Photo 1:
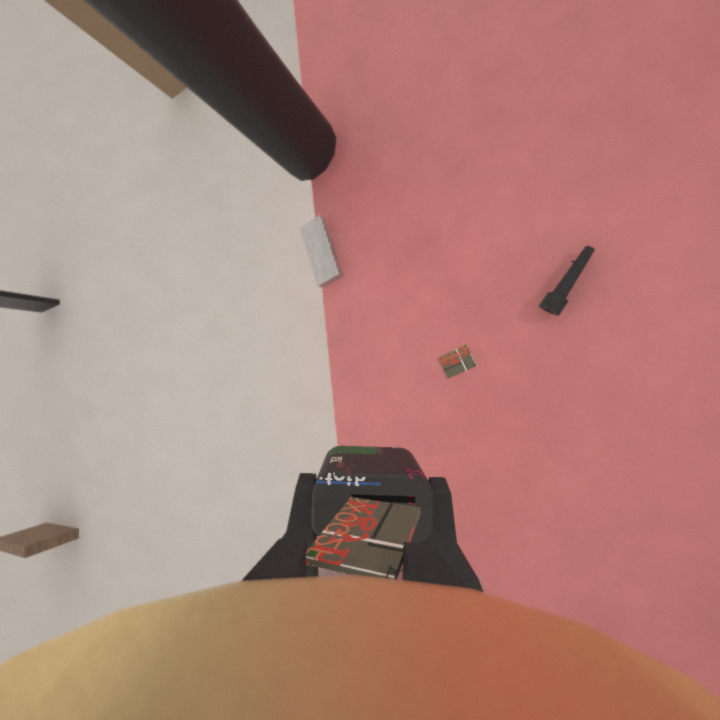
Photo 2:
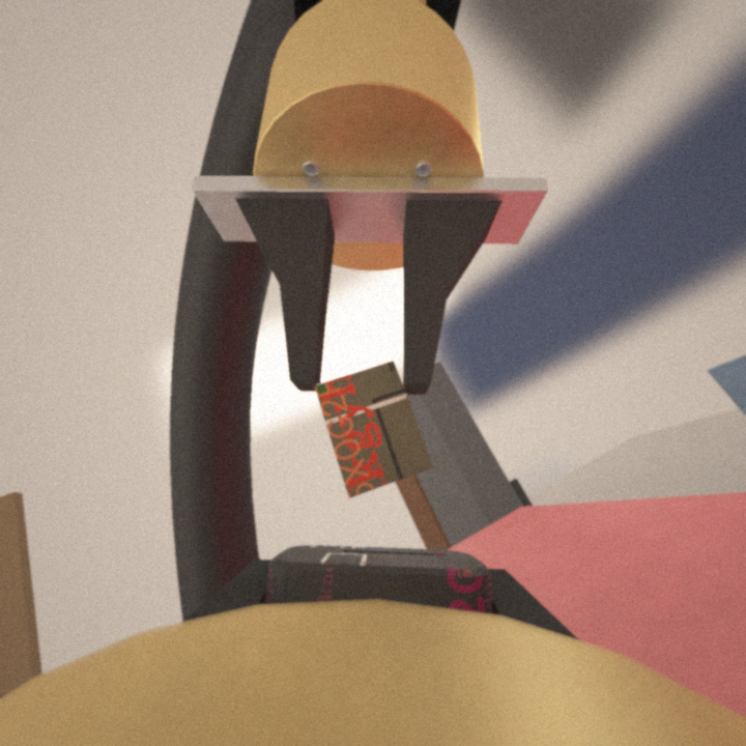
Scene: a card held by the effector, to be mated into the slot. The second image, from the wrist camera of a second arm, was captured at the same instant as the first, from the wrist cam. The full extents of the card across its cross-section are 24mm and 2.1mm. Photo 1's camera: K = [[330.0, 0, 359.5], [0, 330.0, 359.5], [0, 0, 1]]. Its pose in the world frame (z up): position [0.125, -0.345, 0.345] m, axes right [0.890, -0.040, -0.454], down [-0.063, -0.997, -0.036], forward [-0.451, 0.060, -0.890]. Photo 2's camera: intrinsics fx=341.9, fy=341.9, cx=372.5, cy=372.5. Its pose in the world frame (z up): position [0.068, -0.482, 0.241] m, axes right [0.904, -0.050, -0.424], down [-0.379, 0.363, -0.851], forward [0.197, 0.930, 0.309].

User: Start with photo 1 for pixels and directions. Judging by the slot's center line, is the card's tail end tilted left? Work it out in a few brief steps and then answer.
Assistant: Leading end at (384, 504)
30 mm back along its center line: (349, 564)
If it were straight, that would be at (393, 556)
The difference has a component of 45.6 px left
At about 4.11 px/mm, that's 45.6 / 4.11 = 11.1 mm
Its tail end leans asin(11.1 / 30) = 22° that way, so its leading end points right
=> yes
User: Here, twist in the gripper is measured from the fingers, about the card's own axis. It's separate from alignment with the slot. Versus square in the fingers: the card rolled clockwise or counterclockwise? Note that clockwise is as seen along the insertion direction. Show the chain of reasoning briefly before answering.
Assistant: Across its leading end, its midline runs from (350, 499) to (420, 510)
Square in the fingers, that would run from (350, 497) to (420, 513)
So it's rolled about 5° counterclockwise
=> counterclockwise
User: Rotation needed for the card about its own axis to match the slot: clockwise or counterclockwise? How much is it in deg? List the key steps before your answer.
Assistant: Across its leading end, its midline runs from (350, 499) to (420, 510)
Matched to the slot, that would run from (350, 497) to (420, 512)
So it's rolled about 3° counterclockwise
=> clockwise, 3°
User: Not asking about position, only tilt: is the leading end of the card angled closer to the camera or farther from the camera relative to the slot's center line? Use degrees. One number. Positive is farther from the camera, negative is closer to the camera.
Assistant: -3
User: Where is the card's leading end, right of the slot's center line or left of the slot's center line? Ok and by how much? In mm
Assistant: 0.0 mm
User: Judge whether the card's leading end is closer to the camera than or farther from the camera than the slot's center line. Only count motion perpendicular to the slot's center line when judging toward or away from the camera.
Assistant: closer
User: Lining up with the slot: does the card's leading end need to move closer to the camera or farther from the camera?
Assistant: farther
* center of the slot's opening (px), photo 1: (383, 499)
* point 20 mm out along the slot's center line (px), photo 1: (387, 524)
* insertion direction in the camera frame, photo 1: [0.00, 0.02, 1.00]
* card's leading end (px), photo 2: (391, 482)
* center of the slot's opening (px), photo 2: (395, 552)
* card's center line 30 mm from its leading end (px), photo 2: (356, 379)
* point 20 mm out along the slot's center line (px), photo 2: (395, 466)
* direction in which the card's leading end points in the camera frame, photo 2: [0.33, 0.92, -0.21]
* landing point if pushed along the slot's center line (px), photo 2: (390, 549)
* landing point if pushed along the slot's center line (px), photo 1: (381, 487)
